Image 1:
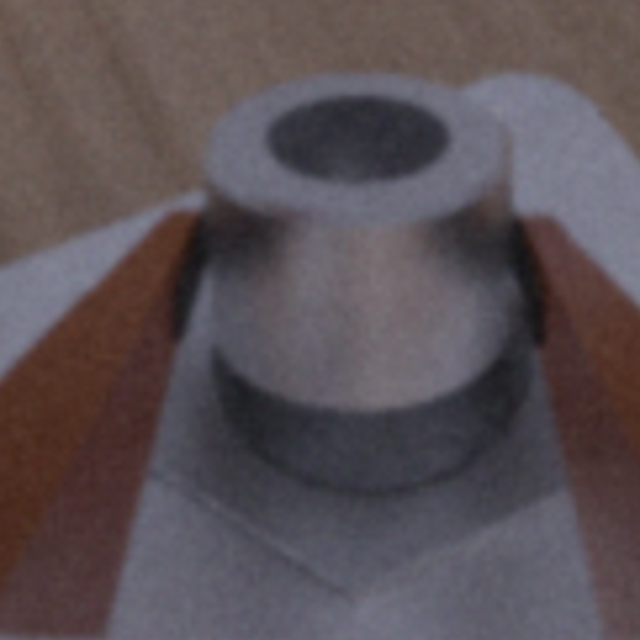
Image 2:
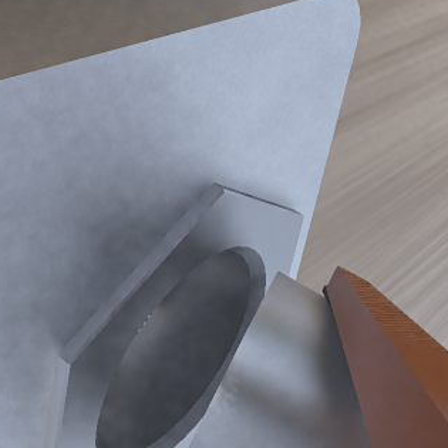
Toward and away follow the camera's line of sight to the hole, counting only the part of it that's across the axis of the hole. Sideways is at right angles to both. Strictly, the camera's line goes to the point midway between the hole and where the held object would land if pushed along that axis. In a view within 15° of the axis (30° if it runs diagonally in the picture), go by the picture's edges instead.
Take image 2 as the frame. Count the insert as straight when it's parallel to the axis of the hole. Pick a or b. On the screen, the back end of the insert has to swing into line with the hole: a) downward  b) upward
a

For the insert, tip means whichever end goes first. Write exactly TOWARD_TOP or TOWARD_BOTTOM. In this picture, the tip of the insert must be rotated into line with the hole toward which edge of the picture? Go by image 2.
TOWARD_TOP

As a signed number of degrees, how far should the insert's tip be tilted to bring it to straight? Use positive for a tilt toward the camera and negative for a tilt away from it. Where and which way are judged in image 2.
-20°

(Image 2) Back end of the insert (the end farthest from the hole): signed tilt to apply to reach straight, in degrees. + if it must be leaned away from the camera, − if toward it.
-20°

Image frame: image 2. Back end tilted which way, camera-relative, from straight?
Away from the camera.

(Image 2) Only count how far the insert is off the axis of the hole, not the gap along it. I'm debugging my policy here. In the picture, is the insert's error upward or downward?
Upward

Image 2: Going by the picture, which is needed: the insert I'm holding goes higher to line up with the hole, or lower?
lower
